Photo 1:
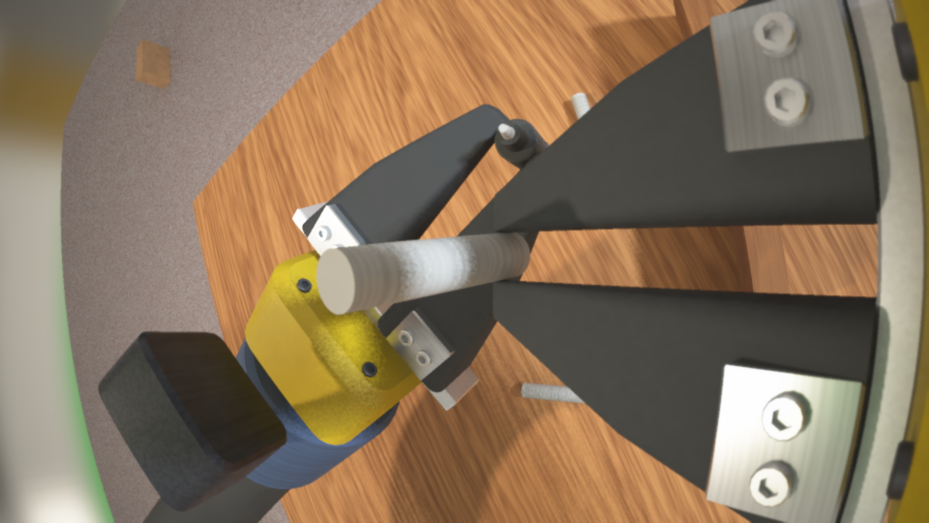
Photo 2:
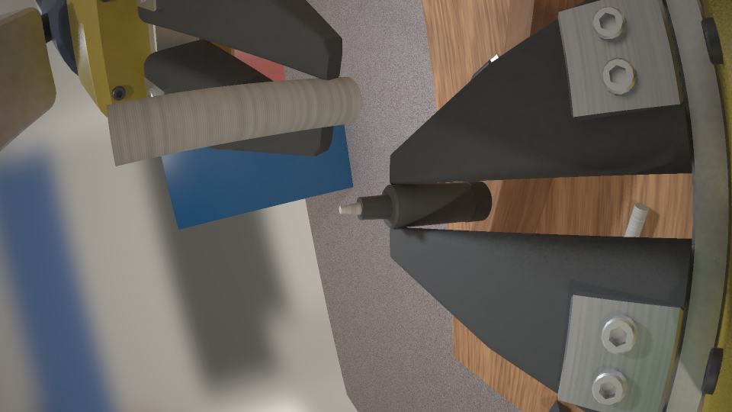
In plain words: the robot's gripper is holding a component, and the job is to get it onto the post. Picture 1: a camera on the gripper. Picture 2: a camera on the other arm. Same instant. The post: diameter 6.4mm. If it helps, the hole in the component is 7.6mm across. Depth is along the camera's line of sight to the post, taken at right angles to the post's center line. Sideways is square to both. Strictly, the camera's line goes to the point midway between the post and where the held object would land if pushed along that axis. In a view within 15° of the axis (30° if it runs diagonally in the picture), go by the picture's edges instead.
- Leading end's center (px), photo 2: (348, 100)
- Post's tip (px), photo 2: (340, 209)
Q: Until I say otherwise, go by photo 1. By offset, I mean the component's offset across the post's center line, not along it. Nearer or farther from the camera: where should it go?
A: farther
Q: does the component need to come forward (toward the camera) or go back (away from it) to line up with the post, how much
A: back, 14 mm
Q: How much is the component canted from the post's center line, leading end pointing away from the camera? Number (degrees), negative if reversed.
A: -17
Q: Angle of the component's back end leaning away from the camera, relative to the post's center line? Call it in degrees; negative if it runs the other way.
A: 17
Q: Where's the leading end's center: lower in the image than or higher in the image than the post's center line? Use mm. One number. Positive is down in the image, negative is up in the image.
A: 25
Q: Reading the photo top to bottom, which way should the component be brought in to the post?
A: Toward the top
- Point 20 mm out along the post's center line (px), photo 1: (475, 103)
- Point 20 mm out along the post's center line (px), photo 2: (259, 214)
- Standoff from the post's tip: 2 mm
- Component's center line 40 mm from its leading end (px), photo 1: (366, 276)
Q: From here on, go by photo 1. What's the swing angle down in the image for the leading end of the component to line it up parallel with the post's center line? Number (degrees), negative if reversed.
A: 12
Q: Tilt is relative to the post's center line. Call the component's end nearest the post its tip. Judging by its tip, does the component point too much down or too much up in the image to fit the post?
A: up
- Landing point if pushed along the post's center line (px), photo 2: (356, 100)
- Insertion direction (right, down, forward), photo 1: [0.33, -0.04, 0.94]
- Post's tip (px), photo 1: (502, 128)
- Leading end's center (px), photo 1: (511, 254)
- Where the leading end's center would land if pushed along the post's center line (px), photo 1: (513, 254)
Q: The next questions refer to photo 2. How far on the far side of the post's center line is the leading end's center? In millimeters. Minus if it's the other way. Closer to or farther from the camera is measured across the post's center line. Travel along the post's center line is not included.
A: -15
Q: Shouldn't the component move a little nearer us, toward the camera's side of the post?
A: No
